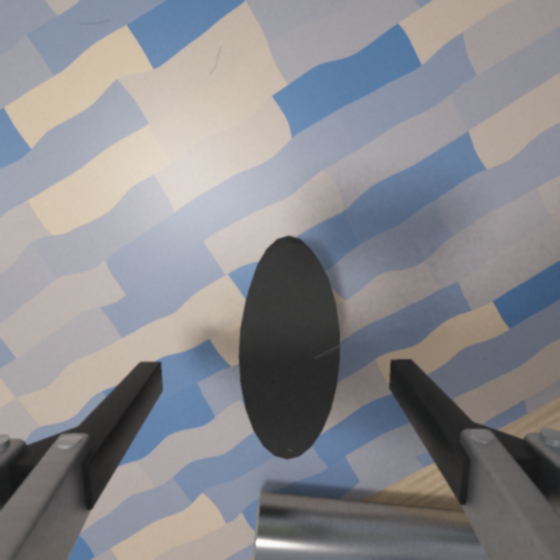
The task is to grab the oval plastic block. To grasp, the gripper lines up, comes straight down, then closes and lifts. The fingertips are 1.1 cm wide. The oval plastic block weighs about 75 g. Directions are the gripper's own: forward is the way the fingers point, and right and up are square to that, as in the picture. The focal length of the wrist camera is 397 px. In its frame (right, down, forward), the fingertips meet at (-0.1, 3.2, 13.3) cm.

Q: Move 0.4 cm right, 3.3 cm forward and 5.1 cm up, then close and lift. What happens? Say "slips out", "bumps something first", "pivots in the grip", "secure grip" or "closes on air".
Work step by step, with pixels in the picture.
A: Open fingertips: (188, 218) and (382, 217)
Their height above the table: 1.7 cm
Way in: clear.
Between the pads: nothing. They close 0.3 cm to the side of it.
Answer: closes on air

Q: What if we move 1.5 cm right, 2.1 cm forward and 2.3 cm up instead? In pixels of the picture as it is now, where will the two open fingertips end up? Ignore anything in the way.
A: (213, 295) and (416, 293)

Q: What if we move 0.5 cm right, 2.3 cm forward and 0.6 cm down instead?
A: (193, 365) and (385, 363)

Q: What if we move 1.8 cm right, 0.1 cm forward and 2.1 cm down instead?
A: (217, 432) and (436, 430)
